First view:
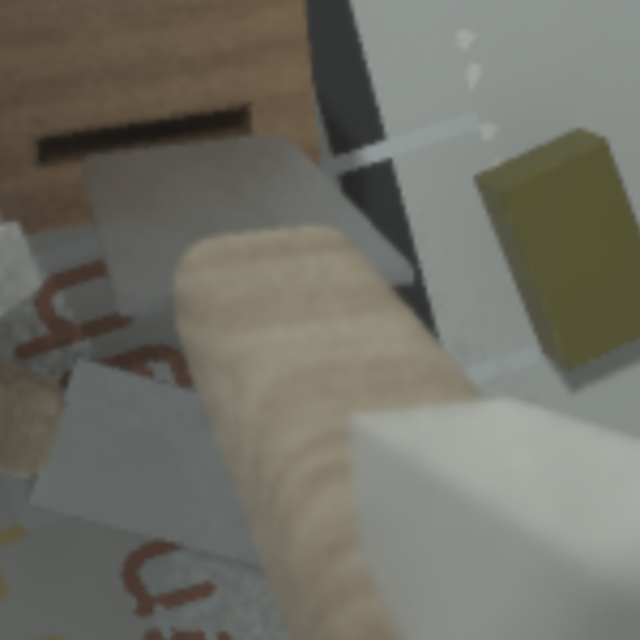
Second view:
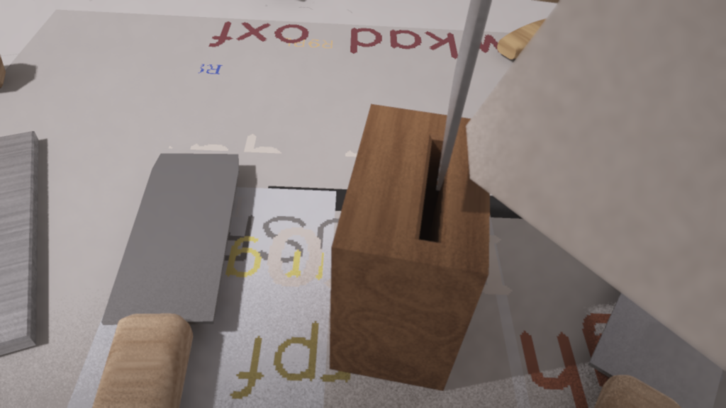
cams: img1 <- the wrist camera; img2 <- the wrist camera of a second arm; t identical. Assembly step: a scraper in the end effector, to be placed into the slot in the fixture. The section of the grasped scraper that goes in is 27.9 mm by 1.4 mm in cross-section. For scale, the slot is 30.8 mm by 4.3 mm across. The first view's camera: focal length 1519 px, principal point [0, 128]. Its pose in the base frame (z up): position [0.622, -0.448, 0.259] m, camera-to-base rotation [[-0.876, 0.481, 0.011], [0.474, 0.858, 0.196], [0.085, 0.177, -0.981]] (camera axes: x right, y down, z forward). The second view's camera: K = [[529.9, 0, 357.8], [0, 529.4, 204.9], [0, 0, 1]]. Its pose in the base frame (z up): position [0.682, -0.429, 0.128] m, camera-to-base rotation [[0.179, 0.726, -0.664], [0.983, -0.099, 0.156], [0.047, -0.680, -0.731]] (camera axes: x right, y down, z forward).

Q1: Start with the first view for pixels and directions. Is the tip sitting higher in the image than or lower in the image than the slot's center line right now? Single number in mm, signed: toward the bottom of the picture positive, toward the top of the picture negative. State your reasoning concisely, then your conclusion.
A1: Tip at [180, 147], slot at [146, 138]
Gap along the axis ≈ 8.7 mm
Pushed straight in, it lands at [168, 135]
Its miss has a component of 2.3 px toward the top of the picture
Scale that way ≈ 6.96 px/mm
Offset = 2.3 / 6.96 = 0.3 mm
=> -0.3
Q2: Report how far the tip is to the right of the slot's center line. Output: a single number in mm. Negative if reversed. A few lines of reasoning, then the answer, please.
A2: Tip at [180, 147], slot at [146, 138]
Gap along the axis ≈ 8.7 mm
Pushed straight in, it lands at [168, 135]
Its miss has a component of 21.7 px to the right
Scale that way ≈ 7.0 px/mm
Offset = 21.7 / 7.0 = 3.1 mm
=> +3.1
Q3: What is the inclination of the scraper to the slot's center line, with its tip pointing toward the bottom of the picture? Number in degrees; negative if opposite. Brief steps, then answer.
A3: Tip at [180, 147]
50 mm back along its center line: [240, 249]
If it were straight, that would be at [278, 238]
The difference has a component of 10.2 px toward the bottom of the picture
At about 9.39 px/mm, that's 10.2 / 9.39 = 1.1 mm
Its rear end leans asin(1.1 / 50) = 1° that way, so its tip points toward the top of the picture
=> -1
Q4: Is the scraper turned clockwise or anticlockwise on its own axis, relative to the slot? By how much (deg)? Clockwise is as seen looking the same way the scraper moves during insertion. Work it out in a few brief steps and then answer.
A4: Across its tip, its midline runs from [89, 157] to [272, 136]
Matched to the slot, that would run from [89, 159] to [272, 134]
So it's rolled about 1° clockwise
=> Clockwise, 1°
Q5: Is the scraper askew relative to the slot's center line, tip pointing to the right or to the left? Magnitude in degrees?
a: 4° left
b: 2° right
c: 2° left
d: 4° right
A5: d
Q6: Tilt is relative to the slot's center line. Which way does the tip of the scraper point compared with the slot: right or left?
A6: Right
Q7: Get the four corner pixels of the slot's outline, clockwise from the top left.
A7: [37, 139], [251, 107], [254, 136], [41, 169]
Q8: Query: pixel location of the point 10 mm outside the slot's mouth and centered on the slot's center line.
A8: [159, 151]
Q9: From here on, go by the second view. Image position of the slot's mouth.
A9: [436, 183]
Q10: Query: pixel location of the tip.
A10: [444, 143]
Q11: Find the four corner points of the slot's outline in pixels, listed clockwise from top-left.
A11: [432, 136], [451, 139], [441, 240], [419, 237]
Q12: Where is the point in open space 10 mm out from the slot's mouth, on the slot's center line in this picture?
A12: [444, 147]
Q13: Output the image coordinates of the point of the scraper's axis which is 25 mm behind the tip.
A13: [470, 36]
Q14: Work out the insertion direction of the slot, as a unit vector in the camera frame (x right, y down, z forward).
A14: [-0.05, 0.68, 0.73]
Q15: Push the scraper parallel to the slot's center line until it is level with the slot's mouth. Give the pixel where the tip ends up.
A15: [438, 173]
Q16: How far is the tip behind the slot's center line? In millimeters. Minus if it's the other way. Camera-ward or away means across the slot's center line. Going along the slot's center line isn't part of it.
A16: +3.1
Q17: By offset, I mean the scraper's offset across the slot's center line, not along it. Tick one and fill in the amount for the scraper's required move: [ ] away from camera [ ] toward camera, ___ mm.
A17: Toward camera, 3.1 mm
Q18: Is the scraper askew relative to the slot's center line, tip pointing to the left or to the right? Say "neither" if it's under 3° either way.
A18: neither
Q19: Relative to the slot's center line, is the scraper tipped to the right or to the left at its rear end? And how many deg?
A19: Right, 1°
